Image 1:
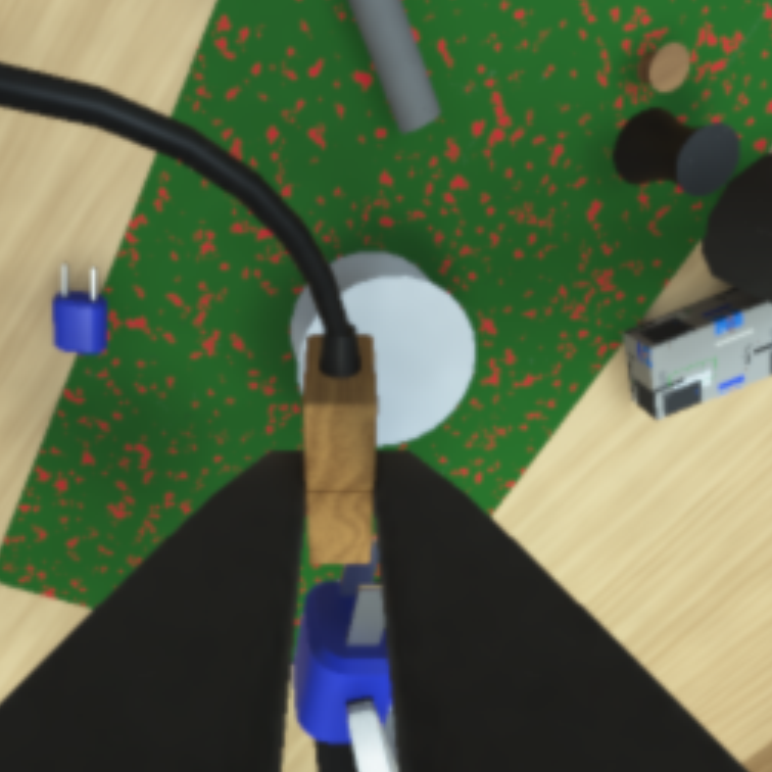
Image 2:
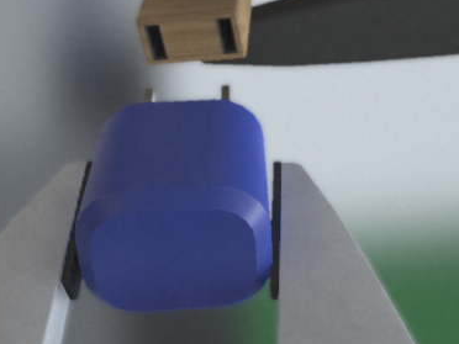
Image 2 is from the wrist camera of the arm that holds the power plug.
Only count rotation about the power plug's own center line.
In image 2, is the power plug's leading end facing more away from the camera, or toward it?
Away
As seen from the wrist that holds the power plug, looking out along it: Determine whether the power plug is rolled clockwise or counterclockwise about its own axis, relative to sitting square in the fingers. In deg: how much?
Counterclockwise, 1 deg
